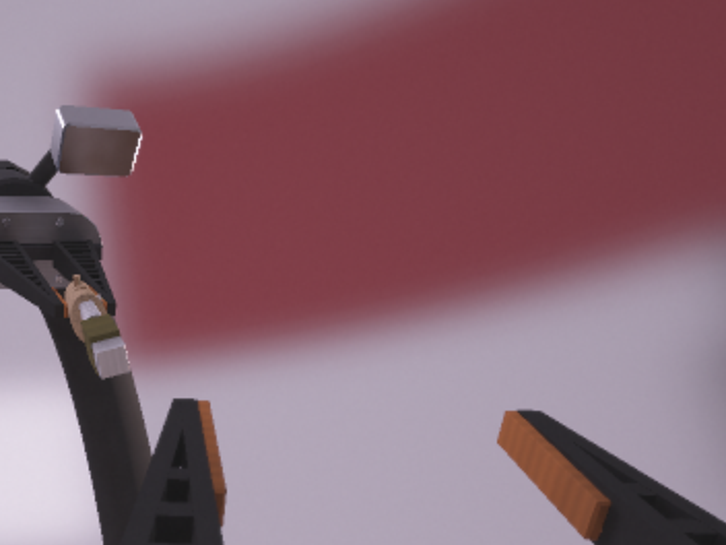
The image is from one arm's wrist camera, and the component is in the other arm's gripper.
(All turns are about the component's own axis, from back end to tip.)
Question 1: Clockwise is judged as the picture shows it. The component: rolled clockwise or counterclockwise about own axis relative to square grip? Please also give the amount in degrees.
Counterclockwise, 15°

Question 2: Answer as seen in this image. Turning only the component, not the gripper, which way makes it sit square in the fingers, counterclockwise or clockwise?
Clockwise

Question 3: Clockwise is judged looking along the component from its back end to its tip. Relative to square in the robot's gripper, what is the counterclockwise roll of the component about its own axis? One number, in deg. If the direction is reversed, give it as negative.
-15

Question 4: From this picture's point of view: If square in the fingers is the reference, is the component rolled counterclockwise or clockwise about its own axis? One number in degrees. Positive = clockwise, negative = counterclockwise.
-15
